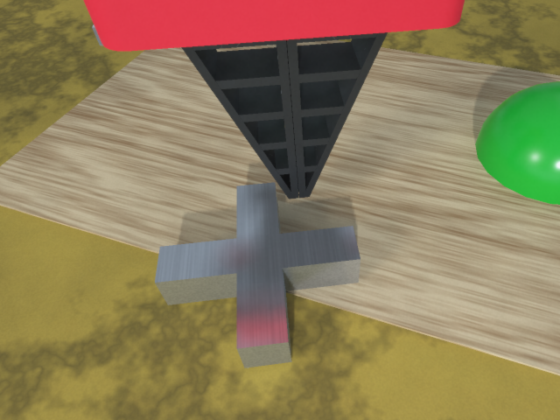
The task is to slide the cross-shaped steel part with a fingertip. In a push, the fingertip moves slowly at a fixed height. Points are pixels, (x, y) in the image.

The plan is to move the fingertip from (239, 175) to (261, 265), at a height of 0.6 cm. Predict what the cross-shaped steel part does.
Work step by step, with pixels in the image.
In the image, it goes mostly down.
The center of mass is at (261, 265).
The push's line passes through the center of mass.
Pushing down, through the center of mass, slides it with almost no turn.
Answer: It slides along with almost no turn.
